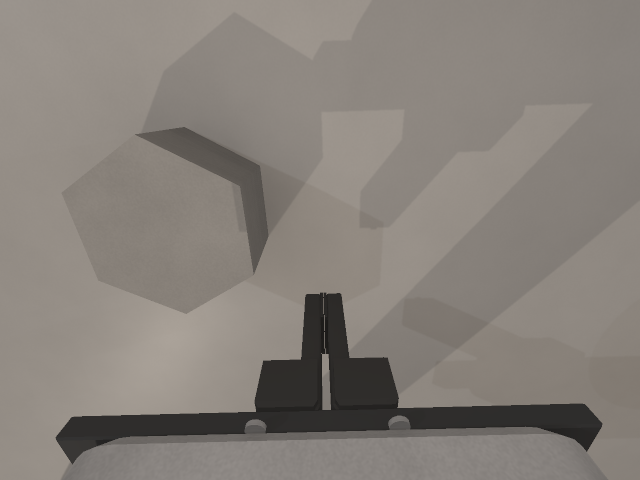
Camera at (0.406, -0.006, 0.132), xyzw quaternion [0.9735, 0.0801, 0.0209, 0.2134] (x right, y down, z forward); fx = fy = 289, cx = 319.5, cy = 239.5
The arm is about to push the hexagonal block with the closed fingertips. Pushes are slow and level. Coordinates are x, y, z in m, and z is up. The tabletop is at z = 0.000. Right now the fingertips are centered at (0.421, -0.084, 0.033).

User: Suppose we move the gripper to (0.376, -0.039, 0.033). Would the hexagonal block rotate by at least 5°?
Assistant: Yes.
